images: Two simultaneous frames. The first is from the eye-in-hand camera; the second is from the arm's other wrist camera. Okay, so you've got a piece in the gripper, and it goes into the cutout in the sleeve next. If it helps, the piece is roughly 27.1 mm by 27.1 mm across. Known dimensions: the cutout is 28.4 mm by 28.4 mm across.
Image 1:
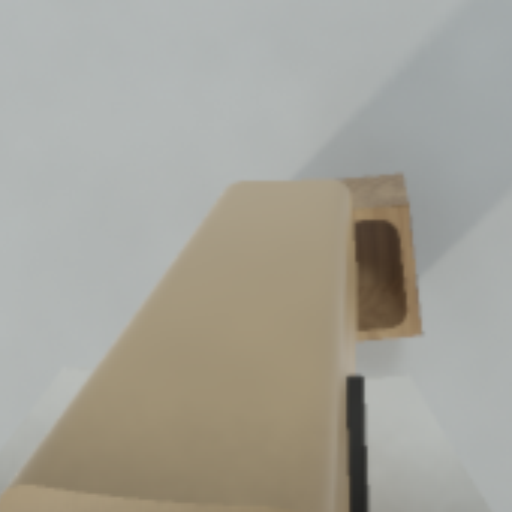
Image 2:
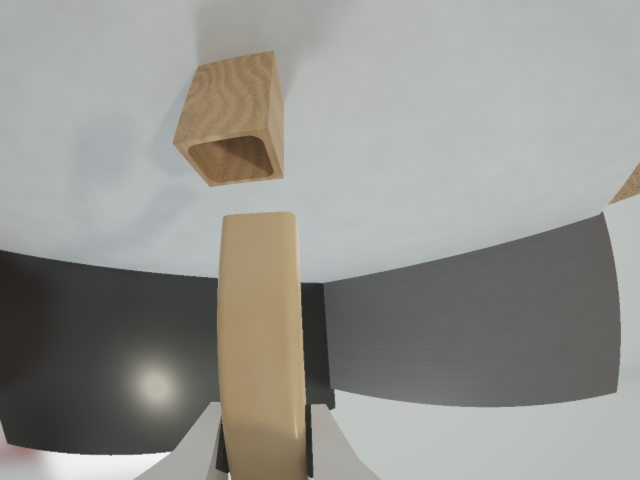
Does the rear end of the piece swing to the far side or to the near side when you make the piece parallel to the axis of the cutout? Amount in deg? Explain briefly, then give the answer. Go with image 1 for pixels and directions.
If it were straight, the piece would be seen about 16° from end-on
It's seen about 19° from end-on
Its rear end leans 19 - 16 = 3° to the far side, so its tip points to the near side
So: near side, 3 degrees
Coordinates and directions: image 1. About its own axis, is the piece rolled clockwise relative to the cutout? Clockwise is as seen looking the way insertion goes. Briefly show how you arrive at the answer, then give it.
Across its tip, its midline runs from (225, 242) to (354, 239)
Matched to the cutout, that would run from (225, 244) to (354, 236)
So it's rolled about 2° clockwise
So: yes
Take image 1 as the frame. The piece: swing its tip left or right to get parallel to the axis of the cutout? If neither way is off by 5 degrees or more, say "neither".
neither
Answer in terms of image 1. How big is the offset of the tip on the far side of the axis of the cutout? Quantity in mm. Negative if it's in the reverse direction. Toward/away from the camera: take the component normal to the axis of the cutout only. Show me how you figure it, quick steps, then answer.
Image 1: tip at (289, 241), cutout at (343, 278)
Image 2: tip at (263, 227), cutout at (232, 162)
Let g be the gap along the axis, d the offset away from image 1's camera, and s the offset to the right in image 1
s ≈ -13.8 mm
In image 1 it looks -5.9 mm out along the axis: 0.3 g + 0.95 d + 0.11 s = -5.9
In image 2 it looks 24.3 mm out along the axis: 0.84 g - 0.54 d + 0.01 s = 24.3
Solving: g = 21.7 mm, d = -11.5 mm
So: -11.5
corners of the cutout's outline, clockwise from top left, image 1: (277, 226), (397, 217), (409, 326), (291, 335)
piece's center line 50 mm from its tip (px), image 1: (258, 344)
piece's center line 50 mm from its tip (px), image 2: (264, 360)
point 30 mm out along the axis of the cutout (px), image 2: (227, 239)
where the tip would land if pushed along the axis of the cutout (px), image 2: (263, 179)
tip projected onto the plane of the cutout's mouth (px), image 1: (299, 219)
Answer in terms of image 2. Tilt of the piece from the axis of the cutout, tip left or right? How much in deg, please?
right, 2 degrees
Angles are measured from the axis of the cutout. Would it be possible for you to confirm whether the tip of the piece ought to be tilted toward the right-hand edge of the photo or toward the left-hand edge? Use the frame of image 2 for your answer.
It ought to be tilted toward the left-hand edge.
